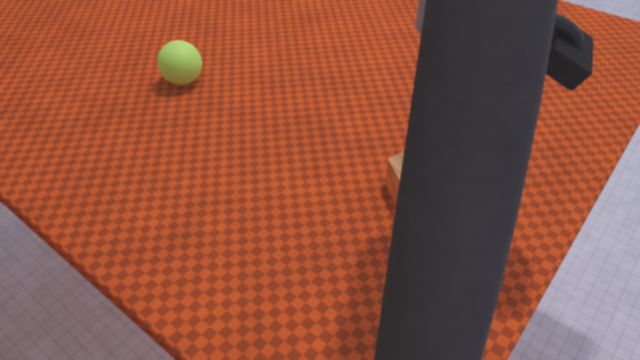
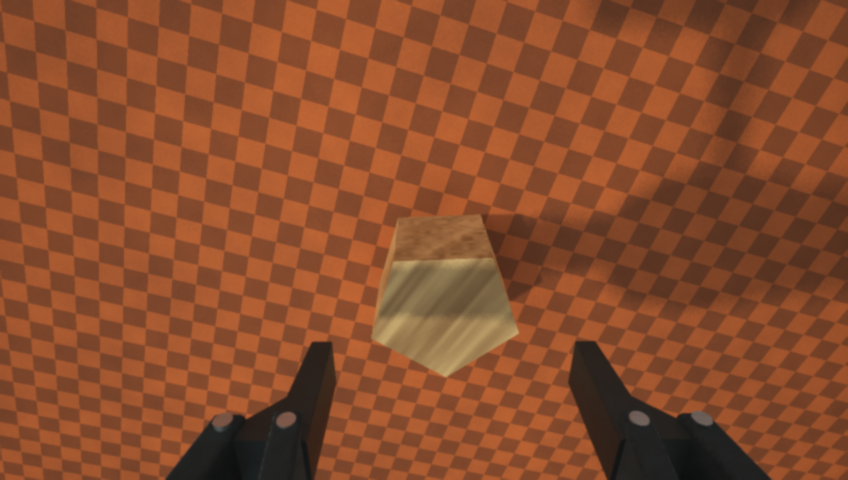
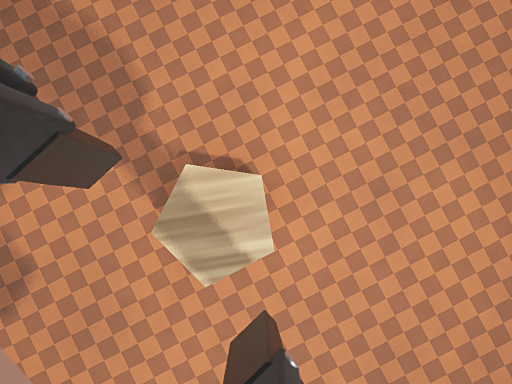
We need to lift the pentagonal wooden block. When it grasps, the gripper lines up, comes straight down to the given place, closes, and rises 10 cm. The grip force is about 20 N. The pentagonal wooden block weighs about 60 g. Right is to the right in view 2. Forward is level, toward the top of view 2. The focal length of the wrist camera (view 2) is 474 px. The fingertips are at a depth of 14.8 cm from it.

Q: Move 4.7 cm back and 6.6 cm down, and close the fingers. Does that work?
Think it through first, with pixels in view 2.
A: Open fingertips: [365, 346] and [519, 345]
Their height above the table: 1.7 cm
Way in: clear.
The fingers overlap it by 2.5 cm from their tips.
They meet a corner or a slope.
That's too steep for friction to hold.
Answer: No
